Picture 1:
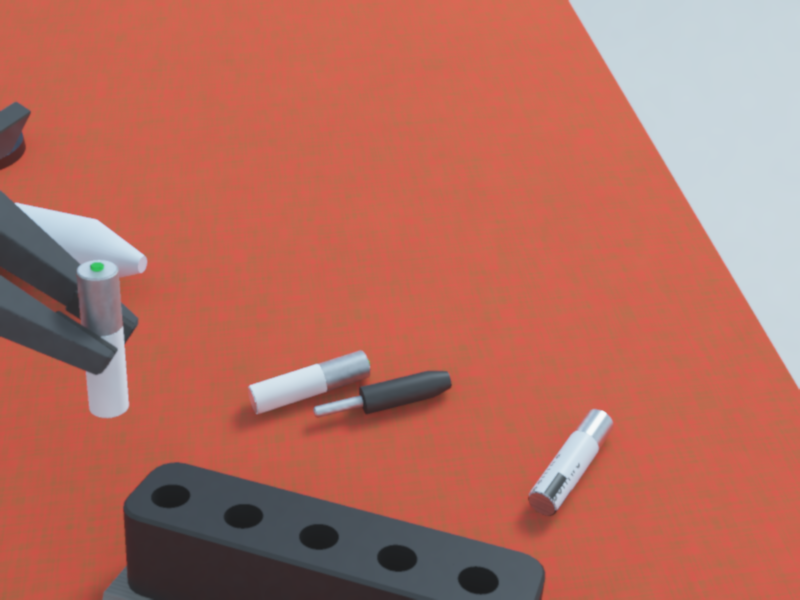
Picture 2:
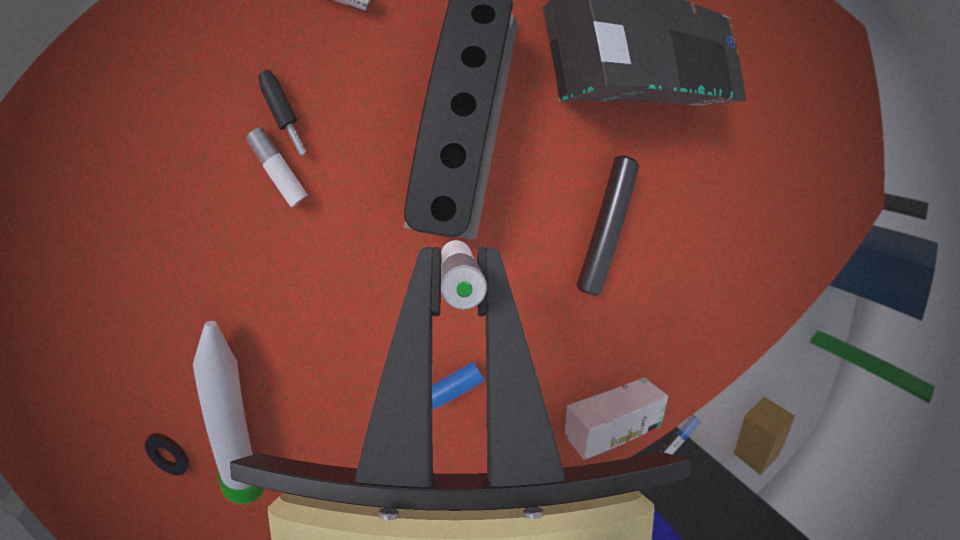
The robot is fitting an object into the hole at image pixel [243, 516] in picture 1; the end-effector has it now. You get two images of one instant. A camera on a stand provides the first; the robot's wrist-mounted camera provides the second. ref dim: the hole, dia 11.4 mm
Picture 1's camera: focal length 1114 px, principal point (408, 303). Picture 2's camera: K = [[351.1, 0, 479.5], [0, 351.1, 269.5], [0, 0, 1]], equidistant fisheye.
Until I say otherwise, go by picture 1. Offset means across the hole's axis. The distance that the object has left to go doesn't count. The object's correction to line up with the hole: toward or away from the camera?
Toward
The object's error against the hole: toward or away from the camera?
Away
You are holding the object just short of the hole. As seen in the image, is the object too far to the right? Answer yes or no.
No
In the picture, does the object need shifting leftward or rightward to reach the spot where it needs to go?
It needs shifting rightward.
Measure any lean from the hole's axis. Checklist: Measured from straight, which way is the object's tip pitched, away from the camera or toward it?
The tip is pitched 3° away from the camera.
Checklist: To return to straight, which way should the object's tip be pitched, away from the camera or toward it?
The tip should be pitched 3° toward the camera.
